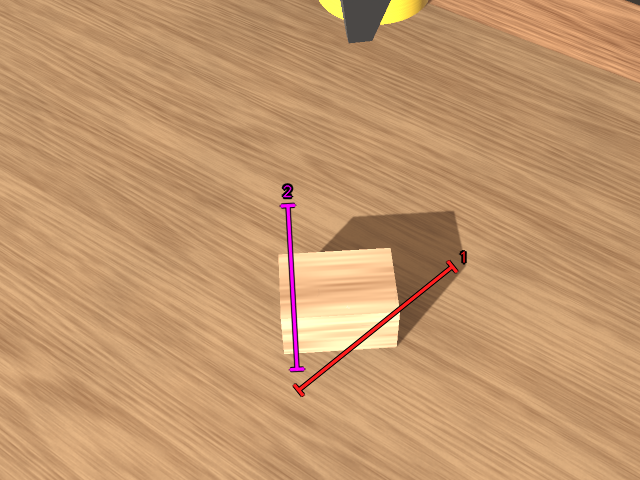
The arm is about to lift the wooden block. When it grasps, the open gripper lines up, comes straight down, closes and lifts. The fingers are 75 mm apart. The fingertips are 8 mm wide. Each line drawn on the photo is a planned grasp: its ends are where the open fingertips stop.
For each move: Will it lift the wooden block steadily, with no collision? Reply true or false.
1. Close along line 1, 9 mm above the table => false
